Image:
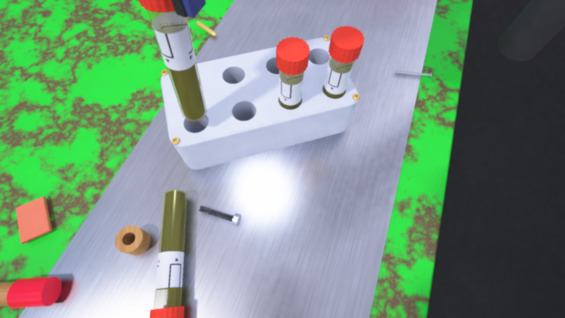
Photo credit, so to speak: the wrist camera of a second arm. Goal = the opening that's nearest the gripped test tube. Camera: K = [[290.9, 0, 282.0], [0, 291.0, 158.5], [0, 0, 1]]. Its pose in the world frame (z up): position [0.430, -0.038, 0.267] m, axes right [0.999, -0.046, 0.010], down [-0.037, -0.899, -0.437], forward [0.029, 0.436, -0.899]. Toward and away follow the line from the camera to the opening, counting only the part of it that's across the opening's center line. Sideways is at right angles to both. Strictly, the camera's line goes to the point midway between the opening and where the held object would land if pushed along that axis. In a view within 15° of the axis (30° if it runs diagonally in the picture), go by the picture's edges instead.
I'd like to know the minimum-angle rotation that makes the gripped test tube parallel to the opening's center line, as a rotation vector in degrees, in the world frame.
[5, -4, 0]
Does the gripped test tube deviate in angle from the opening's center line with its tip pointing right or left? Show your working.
Tip at (194, 112)
50 mm back along its center line: (181, 64)
If it were straight, that would be at (175, 69)
The difference has a component of 7.8 px right
At about 1.53 px/mm, that's 7.8 / 1.53 = 5.1 mm
Its top leans asin(5.1 / 50) = 6° that way, so its tip points left
Final answer: Left
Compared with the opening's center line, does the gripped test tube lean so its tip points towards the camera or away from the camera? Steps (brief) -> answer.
Tip at (194, 112)
50 mm back along its center line: (181, 64)
If it were straight, that would be at (175, 69)
The difference has a component of 2.7 px away from the camera
At about 1.13 px/mm, that's 2.7 / 1.13 = 2.4 mm
Its top leans asin(2.4 / 50) = 3° that way, so its tip points towards the camera
Final answer: Towards
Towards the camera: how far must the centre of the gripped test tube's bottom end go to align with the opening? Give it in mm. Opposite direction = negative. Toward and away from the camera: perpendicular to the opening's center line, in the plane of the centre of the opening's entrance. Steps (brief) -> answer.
Tip at (194, 112), opening at (196, 122)
Gap along the axis ≈ 18.3 mm
Pushed straight in, it lands at (200, 124)
Its miss has a component of 3.9 px towards the camera
Scale that way ≈ 0.95 px/mm
Offset = 3.9 / 0.95 = 4.1 mm
Final answer: -4.1
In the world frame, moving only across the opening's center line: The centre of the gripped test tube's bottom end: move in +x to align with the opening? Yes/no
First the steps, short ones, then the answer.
Move right ≈ -2.4 mm, along [0.91, 0.42, 0.00]
Move away from the camera ≈ 4.1 mm, along [-0.42, 0.91, 0.00]
x: -2.4 × 0.91 + 4.1 × -0.42 = -3.9 mm
Final answer: No
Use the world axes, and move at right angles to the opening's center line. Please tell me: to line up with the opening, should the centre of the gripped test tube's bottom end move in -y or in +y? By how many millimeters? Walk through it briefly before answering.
Move right ≈ -2.4 mm, along [0.91, 0.42, 0.00]
Move away from the camera ≈ 4.1 mm, along [-0.42, 0.91, 0.00]
y: -2.4 × 0.42 + 4.1 × 0.91 = 2.7 mm
Final answer: +y, 2.7 mm
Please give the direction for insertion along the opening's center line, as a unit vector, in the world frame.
[0.00, 0.00, -1.00]
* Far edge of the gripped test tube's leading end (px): (191, 105)
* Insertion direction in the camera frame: [-0.01, 0.44, 0.90]
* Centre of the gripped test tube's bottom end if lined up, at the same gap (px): (190, 110)
